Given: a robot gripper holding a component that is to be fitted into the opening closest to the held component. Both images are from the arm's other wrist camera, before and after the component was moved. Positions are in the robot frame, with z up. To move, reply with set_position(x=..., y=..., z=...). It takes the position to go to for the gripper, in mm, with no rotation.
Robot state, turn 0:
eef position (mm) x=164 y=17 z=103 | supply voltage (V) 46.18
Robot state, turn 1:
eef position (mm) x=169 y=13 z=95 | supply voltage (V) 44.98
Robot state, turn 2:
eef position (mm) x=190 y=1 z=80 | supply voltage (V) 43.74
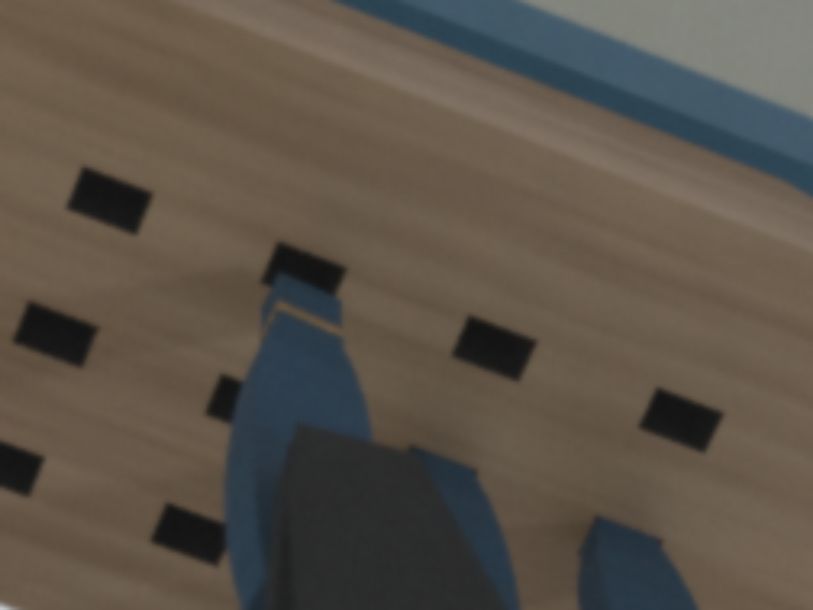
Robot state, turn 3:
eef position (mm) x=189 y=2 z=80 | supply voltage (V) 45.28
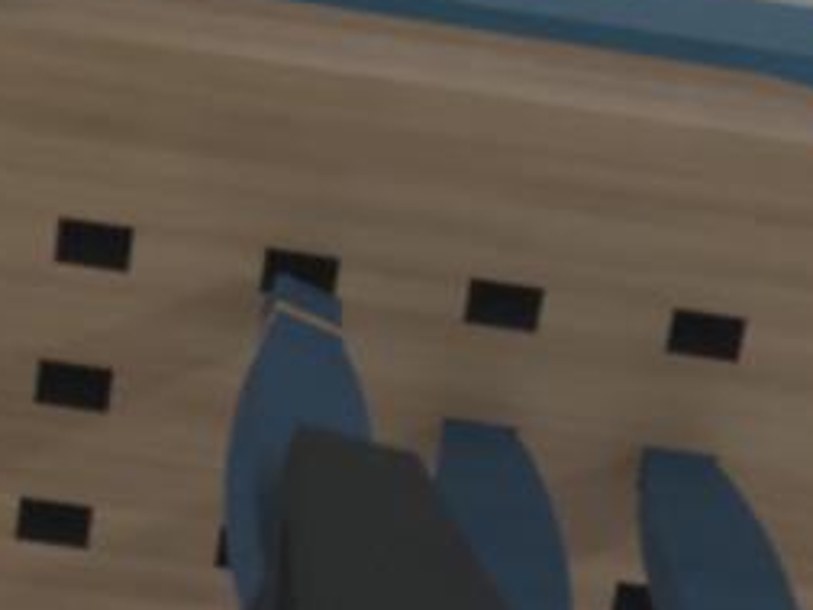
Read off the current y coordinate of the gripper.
2 mm
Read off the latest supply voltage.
45.28 V
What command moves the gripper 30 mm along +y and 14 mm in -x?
set_position(x=175, y=32, z=80)
